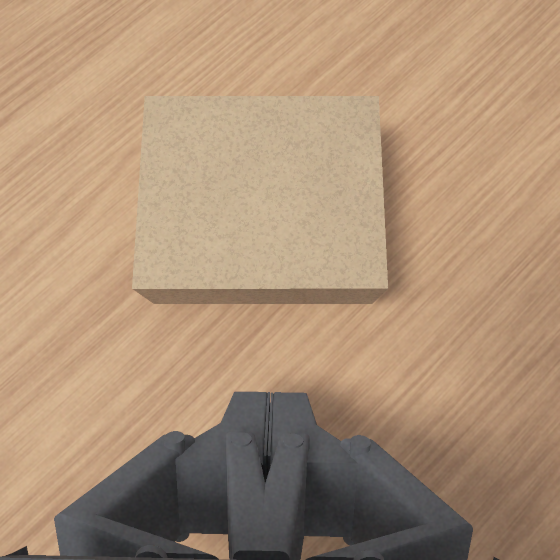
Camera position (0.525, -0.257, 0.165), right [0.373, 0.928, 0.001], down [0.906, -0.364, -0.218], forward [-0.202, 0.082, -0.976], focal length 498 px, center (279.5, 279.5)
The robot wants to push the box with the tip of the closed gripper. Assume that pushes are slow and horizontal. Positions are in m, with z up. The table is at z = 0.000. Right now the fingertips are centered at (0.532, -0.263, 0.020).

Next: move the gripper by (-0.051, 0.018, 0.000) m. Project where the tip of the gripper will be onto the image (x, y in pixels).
(262, 238)

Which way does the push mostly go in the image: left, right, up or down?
up

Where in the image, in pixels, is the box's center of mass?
(262, 203)

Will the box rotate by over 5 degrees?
No

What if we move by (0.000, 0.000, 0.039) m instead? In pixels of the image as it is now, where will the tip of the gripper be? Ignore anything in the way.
(266, 437)
